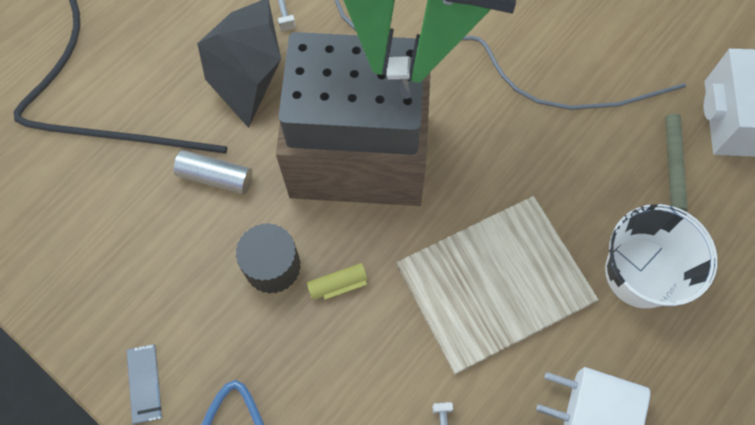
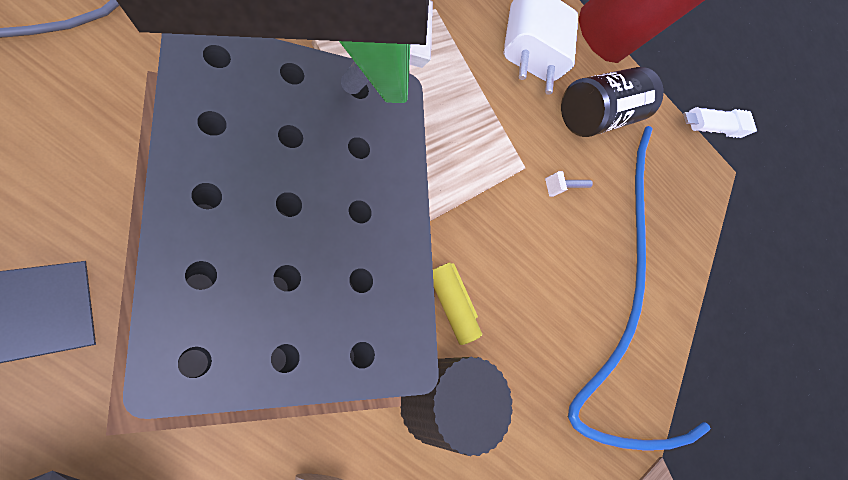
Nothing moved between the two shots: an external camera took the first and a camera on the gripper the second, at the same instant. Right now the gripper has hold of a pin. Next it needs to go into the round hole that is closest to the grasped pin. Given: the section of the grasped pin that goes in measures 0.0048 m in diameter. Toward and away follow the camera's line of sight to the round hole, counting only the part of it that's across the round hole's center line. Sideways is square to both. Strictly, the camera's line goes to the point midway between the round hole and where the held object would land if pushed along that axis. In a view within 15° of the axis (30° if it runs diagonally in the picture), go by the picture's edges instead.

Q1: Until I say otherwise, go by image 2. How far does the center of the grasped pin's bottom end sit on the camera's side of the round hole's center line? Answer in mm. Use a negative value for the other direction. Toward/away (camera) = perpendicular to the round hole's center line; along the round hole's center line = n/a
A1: 1.7
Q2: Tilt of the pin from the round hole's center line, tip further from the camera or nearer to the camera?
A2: Further
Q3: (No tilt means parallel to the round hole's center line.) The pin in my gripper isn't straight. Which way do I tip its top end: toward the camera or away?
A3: Away from the camera.
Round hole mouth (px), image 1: (407, 101)
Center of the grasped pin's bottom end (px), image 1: (406, 95)
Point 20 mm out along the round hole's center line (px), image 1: (408, 81)
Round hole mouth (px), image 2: (358, 88)
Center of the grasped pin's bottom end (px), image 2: (350, 84)
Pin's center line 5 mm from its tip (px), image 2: (358, 75)
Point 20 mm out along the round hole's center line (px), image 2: (392, 34)
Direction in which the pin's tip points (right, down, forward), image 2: [-0.45, 0.07, 0.89]
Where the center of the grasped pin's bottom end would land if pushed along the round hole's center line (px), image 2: (348, 89)
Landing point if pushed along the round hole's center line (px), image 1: (406, 97)
